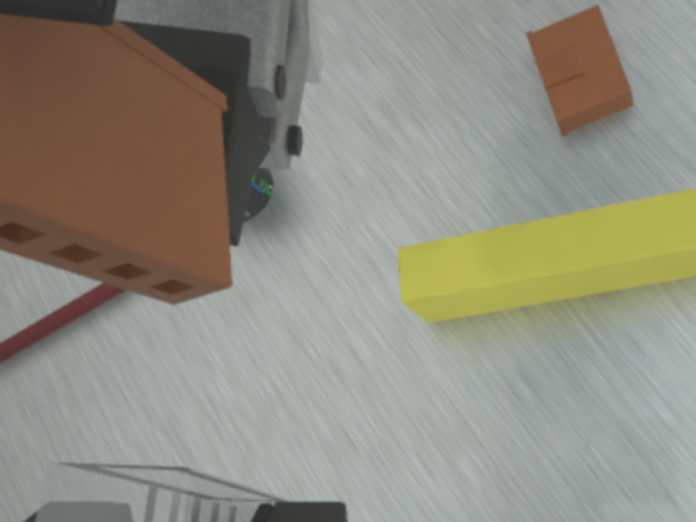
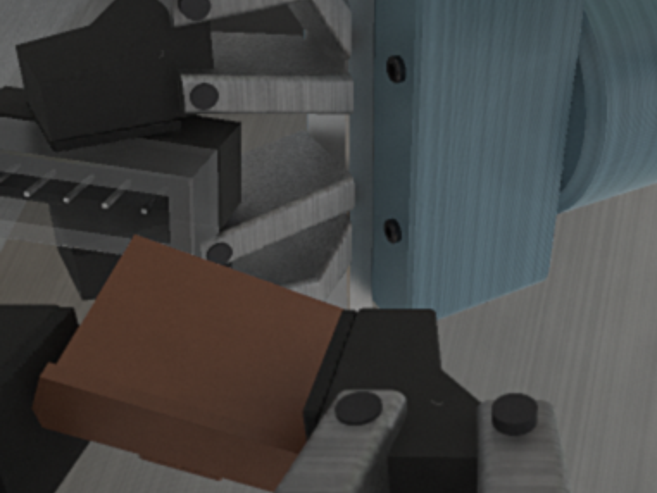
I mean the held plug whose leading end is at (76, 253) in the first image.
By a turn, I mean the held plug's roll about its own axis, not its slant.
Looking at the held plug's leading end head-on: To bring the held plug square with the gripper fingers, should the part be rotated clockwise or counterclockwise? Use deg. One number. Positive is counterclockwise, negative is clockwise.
-27

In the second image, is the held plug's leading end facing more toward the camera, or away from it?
Away

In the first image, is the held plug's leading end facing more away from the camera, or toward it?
Toward
